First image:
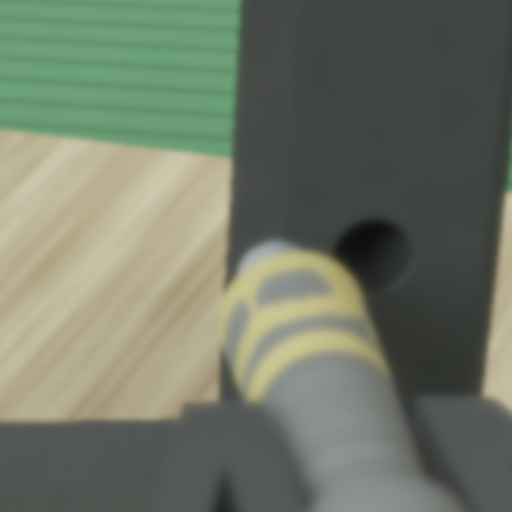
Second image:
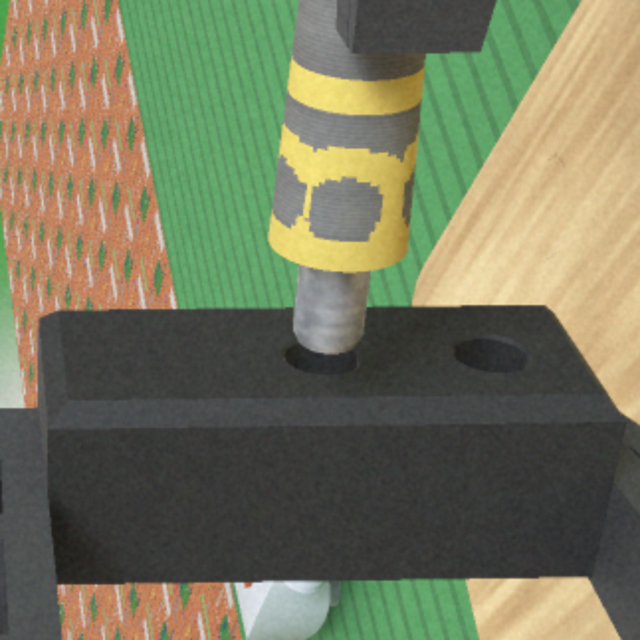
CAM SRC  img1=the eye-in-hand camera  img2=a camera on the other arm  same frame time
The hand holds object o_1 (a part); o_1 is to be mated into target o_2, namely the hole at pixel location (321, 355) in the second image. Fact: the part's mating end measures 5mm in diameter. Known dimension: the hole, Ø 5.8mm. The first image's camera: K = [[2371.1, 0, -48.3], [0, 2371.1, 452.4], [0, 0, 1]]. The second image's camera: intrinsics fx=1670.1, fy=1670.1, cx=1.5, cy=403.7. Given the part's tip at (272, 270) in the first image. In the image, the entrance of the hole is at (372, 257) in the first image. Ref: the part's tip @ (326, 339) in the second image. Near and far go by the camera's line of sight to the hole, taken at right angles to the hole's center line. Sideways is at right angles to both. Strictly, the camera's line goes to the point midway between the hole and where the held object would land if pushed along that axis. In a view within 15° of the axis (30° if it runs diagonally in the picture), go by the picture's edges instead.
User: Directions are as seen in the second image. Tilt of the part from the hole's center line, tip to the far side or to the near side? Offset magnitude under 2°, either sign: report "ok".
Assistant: ok

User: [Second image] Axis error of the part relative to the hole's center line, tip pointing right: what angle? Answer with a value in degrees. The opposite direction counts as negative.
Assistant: 0.0

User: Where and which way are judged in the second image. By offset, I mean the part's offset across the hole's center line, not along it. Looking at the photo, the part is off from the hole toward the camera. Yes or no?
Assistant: Yes

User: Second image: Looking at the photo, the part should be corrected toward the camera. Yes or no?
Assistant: No
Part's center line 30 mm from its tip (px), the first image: (352, 482)
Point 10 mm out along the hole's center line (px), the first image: (400, 317)
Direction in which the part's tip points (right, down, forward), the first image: [-0.04, -0.48, 0.88]
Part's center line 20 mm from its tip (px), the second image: (356, 74)
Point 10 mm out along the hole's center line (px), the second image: (334, 239)
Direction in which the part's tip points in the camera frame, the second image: [0.00, 0.86, 0.51]
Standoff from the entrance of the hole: 0.59 cm
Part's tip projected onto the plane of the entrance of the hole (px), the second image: (319, 409)
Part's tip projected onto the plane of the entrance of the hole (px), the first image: (260, 237)
